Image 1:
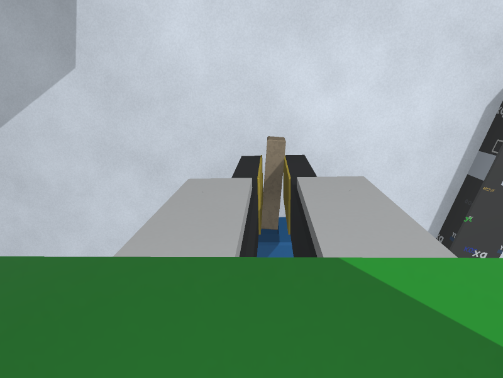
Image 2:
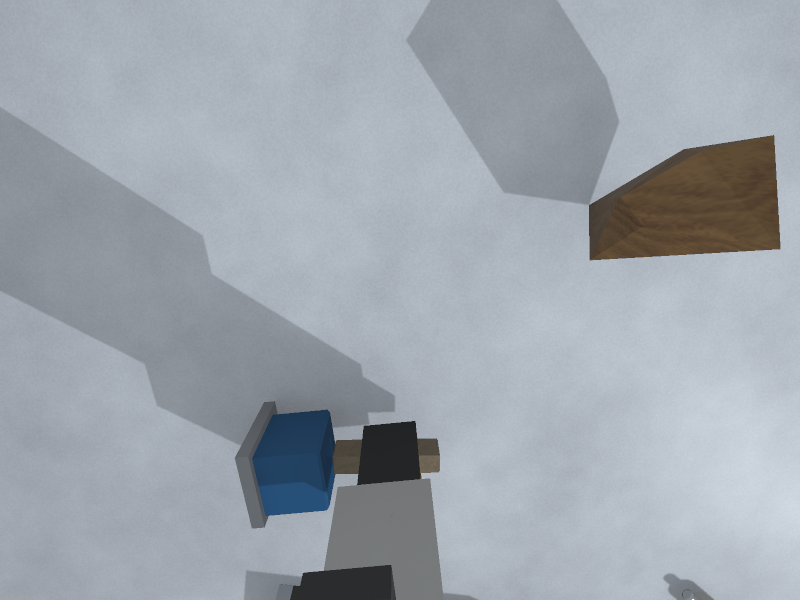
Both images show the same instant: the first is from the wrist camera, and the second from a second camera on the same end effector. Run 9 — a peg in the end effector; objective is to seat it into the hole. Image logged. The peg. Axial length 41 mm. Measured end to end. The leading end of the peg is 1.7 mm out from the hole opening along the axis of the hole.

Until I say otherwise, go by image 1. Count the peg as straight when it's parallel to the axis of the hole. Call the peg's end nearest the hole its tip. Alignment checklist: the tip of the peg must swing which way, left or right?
right

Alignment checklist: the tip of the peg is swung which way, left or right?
left

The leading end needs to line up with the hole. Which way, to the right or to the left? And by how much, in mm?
left, 0.4 mm
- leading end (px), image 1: [269, 224]
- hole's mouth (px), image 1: [268, 227]
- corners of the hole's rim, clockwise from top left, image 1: [259, 222], [277, 222], [277, 233], [258, 233]
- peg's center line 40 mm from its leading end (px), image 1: [276, 139]
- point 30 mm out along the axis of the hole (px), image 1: [267, 165]
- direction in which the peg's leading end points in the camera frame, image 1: [-0.06, 0.95, 0.31]
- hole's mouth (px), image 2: [330, 456]
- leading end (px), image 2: [334, 456]
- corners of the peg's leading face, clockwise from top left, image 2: [335, 441], [336, 456], [333, 472], [332, 457]
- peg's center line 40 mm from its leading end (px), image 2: [437, 455]
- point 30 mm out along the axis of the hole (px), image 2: [406, 449]
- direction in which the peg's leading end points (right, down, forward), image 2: [-1.00, 0.01, -0.01]
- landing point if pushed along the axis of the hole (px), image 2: [330, 457]
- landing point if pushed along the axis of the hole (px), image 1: [269, 227]
